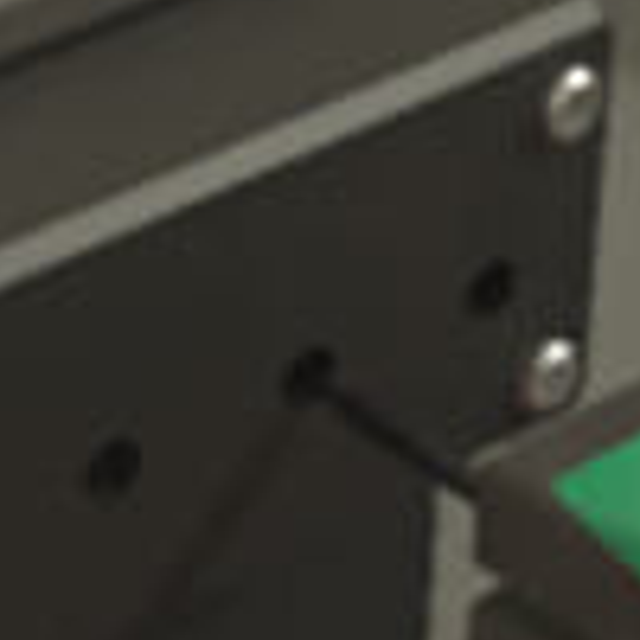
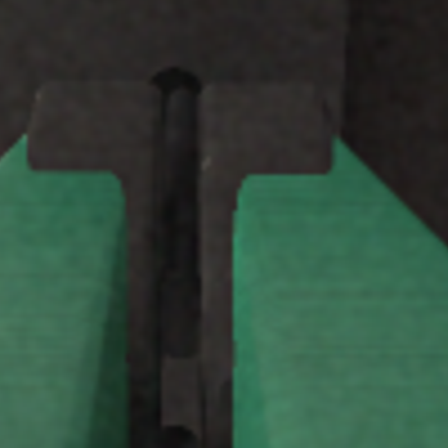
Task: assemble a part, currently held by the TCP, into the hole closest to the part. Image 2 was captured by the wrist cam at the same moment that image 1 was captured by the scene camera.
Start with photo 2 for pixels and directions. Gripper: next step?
It's lined up and straight, so slide it straight in.
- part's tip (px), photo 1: (317, 384)
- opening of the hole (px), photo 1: (307, 379)
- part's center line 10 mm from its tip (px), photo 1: (436, 462)
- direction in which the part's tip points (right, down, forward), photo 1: [-0.72, -0.47, 0.52]
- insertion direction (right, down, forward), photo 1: [-0.72, -0.47, 0.51]
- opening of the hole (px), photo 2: (174, 96)
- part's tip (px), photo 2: (182, 88)
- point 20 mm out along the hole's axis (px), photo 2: (172, 209)
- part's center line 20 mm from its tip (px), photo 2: (181, 201)
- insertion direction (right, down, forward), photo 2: [-0.03, -0.43, 0.90]
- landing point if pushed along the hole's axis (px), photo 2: (182, 87)
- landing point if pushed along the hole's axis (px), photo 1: (315, 383)
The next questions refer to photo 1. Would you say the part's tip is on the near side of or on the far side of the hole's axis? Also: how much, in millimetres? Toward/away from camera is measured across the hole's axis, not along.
0.9 mm to the far side
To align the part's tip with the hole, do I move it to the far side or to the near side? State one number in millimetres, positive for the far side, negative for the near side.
-0.9
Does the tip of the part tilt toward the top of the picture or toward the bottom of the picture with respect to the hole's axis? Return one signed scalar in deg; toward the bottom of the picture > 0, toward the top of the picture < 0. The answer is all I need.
0
